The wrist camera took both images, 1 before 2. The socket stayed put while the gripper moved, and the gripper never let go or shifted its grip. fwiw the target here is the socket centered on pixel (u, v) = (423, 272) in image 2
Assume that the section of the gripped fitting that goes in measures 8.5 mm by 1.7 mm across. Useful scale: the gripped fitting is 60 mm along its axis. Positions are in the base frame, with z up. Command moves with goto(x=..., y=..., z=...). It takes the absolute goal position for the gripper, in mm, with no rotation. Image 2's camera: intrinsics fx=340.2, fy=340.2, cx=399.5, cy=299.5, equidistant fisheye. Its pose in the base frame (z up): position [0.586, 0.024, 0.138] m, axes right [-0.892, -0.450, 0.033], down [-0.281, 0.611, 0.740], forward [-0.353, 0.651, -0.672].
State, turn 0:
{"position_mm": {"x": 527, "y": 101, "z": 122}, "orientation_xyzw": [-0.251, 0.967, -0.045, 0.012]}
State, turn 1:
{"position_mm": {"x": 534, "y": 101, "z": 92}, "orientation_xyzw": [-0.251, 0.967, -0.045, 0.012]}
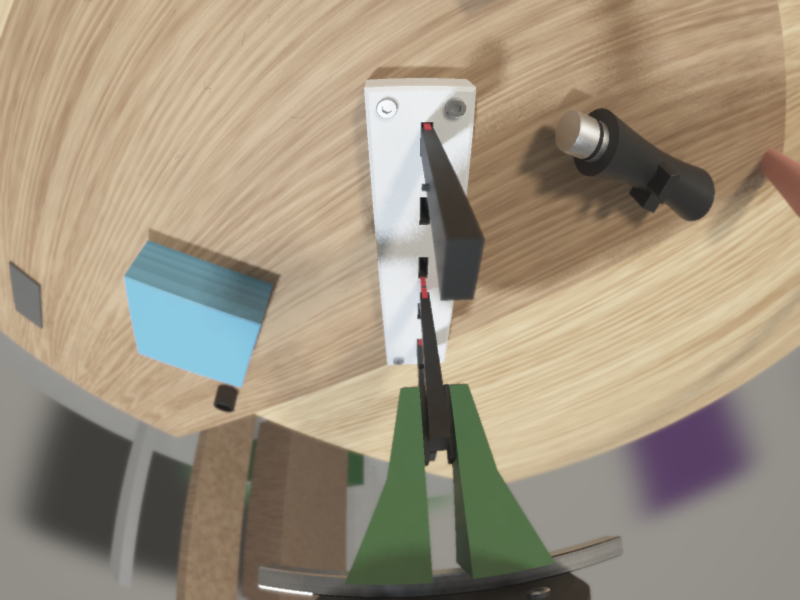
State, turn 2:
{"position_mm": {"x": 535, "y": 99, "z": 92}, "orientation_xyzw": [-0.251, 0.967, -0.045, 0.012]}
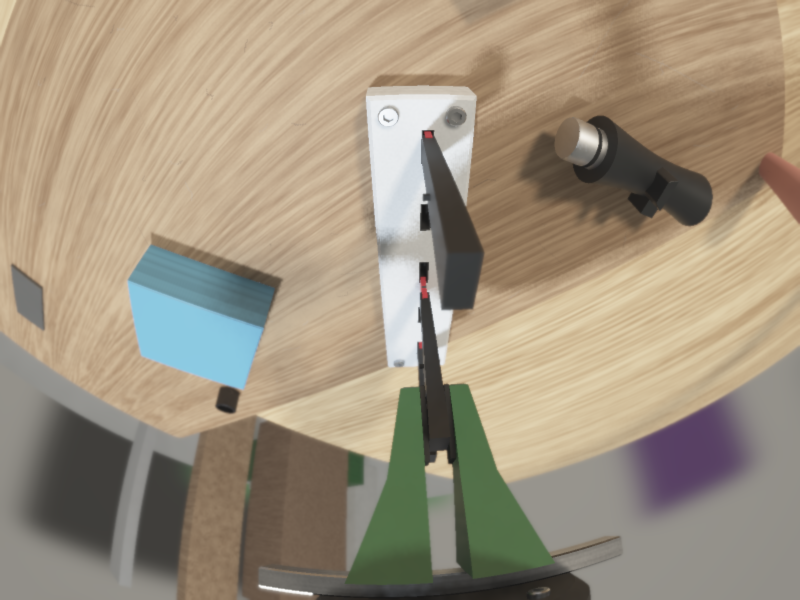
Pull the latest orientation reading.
[-0.251, 0.967, -0.045, 0.012]
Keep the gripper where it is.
goto(x=535, y=99, z=92)
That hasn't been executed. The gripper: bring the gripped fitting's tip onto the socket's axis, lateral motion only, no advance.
goto(x=538, y=94, z=92)
